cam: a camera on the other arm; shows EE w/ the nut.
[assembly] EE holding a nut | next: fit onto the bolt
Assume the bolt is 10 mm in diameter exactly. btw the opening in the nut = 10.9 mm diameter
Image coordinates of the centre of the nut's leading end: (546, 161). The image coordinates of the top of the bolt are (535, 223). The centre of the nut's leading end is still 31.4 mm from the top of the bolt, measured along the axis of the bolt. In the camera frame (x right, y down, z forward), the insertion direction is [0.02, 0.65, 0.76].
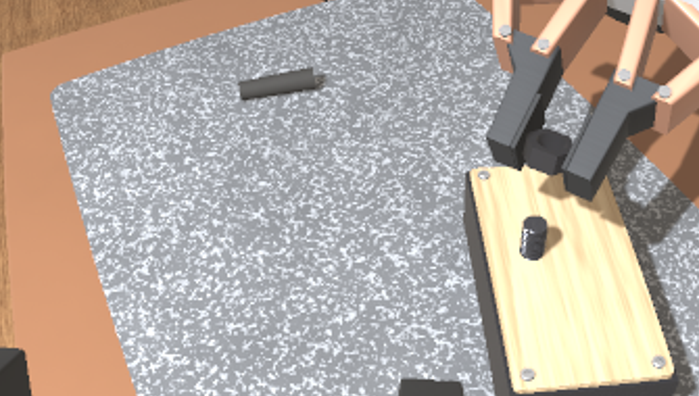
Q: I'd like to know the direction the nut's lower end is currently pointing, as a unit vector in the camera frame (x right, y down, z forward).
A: [-0.12, 0.73, 0.67]

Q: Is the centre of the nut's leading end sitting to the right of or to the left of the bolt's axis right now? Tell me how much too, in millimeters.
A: right, 0.9 mm

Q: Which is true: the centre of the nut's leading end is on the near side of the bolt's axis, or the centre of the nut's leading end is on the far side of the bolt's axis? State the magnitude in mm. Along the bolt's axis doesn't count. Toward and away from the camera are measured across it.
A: near side, 0.2 mm

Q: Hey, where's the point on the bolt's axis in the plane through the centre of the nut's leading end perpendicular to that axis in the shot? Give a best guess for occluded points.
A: (543, 161)

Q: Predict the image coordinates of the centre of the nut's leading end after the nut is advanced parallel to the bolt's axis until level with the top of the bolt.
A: (538, 224)

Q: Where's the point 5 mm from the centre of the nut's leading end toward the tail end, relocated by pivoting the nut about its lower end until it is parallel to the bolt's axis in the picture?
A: (547, 151)

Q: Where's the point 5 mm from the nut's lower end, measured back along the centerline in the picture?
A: (549, 150)

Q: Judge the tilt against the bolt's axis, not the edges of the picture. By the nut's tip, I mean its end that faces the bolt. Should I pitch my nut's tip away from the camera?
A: Yes.

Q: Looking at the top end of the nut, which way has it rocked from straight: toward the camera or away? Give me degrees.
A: Away from the camera, 8°
